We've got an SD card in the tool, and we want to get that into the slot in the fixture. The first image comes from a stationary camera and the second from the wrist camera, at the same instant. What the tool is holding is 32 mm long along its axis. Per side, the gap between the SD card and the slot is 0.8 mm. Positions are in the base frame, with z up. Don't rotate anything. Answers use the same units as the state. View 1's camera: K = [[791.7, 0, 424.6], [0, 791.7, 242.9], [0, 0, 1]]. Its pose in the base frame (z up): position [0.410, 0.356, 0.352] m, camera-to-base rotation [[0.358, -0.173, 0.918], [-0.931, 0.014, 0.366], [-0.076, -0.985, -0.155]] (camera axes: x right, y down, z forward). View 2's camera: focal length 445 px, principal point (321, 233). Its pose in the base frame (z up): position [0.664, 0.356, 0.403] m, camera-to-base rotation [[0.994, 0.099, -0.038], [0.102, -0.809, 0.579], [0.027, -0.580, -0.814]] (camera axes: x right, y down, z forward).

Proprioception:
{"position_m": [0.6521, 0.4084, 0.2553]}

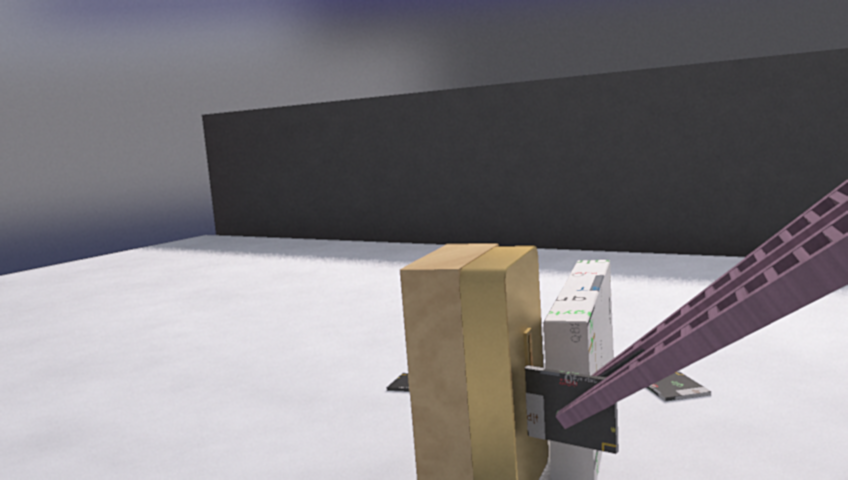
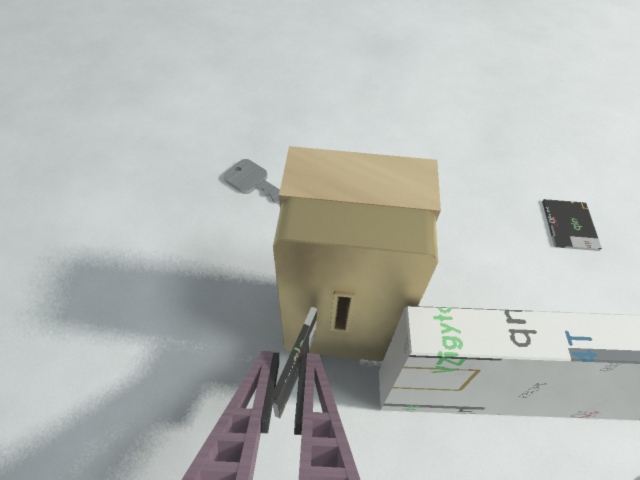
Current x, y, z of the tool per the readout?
[0.6521, 0.4084, 0.2553]
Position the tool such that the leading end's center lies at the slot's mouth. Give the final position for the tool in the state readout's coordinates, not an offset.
[0.6617, 0.4089, 0.2627]
